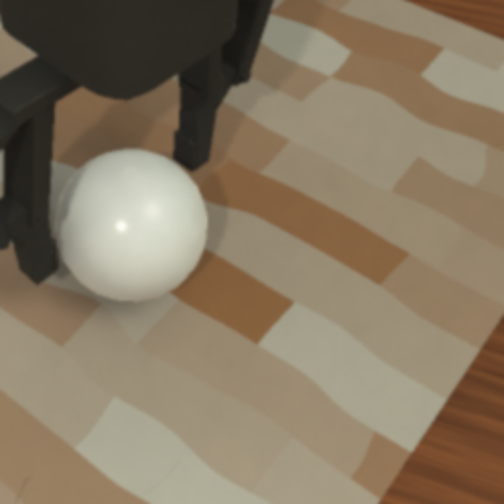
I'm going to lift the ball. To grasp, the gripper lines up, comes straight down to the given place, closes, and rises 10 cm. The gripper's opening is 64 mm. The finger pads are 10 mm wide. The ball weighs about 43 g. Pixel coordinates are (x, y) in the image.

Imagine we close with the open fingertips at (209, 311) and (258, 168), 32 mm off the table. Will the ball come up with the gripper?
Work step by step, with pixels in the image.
Way in: clear.
Between the pads: nothing. They close 6 mm to the side of it.
Answer: No.
